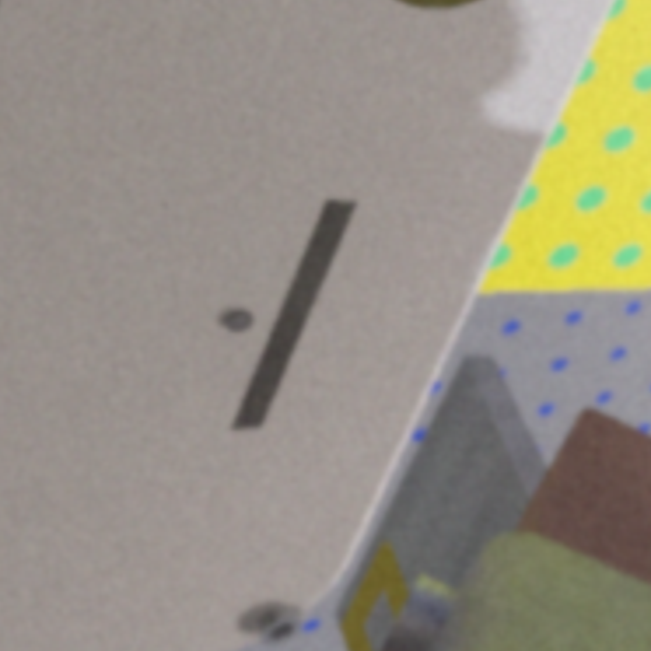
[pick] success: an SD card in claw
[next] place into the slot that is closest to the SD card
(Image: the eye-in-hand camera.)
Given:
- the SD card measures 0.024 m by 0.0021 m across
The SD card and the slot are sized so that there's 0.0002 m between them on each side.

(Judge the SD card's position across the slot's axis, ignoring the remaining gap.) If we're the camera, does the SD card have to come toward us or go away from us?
away from us
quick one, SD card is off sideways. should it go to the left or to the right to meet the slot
to the left
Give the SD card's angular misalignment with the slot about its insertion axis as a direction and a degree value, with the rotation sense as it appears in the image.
clockwise 1.9 deg
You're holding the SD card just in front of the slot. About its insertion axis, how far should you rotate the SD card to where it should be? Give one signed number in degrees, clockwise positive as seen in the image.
-1.9°
